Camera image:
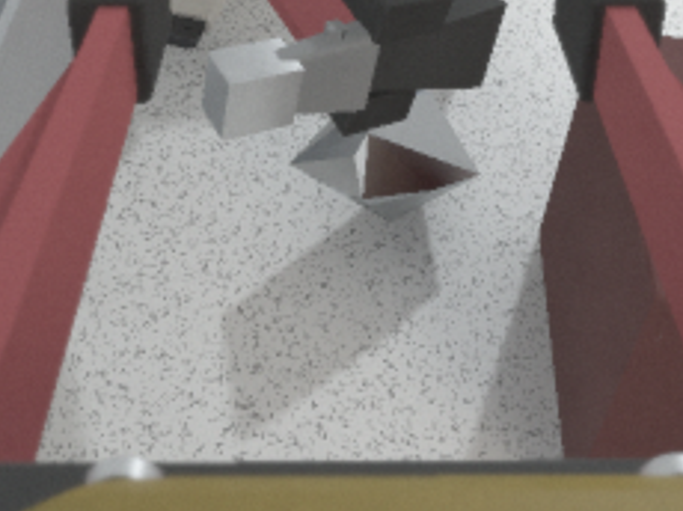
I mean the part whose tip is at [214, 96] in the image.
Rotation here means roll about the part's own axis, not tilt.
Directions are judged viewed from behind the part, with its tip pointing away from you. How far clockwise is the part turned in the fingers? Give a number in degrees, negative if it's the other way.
6.9
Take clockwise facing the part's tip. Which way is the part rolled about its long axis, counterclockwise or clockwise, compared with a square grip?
Counterclockwise
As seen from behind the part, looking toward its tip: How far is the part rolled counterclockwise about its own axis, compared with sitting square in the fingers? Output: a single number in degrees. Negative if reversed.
-6.9
